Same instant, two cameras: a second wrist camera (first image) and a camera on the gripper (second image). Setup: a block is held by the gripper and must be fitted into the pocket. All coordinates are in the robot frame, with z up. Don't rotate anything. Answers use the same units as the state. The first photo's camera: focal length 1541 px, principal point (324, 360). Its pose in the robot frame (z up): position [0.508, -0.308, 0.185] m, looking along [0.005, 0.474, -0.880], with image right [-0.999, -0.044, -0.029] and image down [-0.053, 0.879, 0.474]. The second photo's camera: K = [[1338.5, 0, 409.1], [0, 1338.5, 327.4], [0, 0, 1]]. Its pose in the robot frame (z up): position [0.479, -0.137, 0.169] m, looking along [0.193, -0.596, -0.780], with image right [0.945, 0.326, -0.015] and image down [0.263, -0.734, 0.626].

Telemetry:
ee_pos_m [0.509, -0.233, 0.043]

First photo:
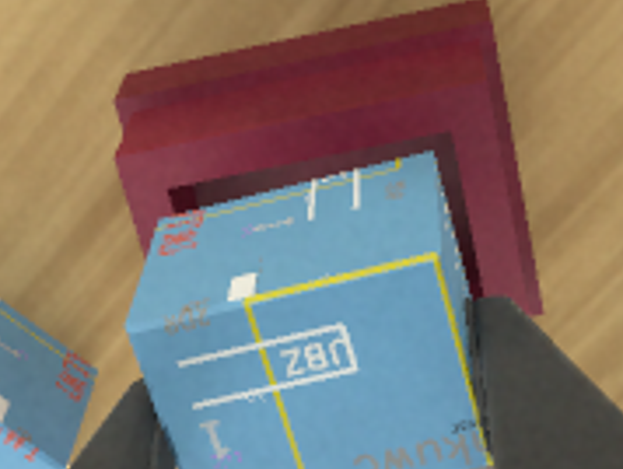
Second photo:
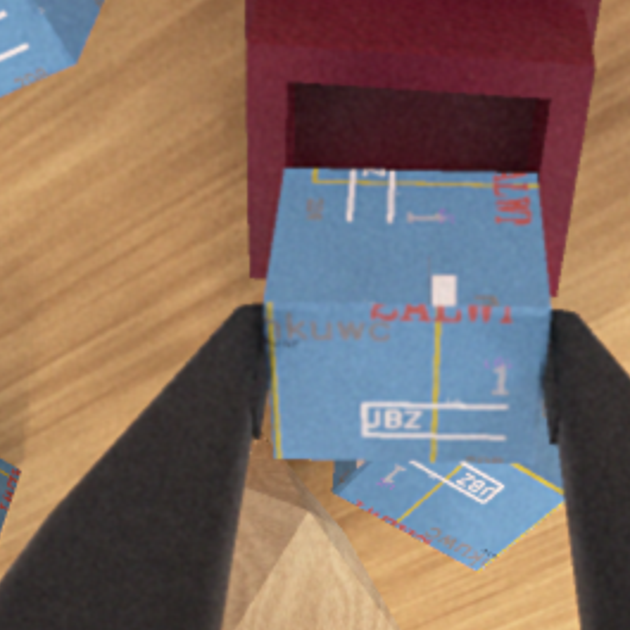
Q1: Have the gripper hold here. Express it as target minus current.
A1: [0.000, 0.000, 0.000]
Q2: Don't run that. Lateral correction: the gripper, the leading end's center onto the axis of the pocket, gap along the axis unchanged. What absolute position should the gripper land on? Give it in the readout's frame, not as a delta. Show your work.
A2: Now at [0.509, -0.233, 0.043]
Move by [-0.001, 0.003, 0.000]
x: 0.509 - 0.001 = 0.508
y: -0.233 + 0.003 = -0.230
z: 0.043 + 0.000 = 0.043
Answer: [0.508, -0.230, 0.043]
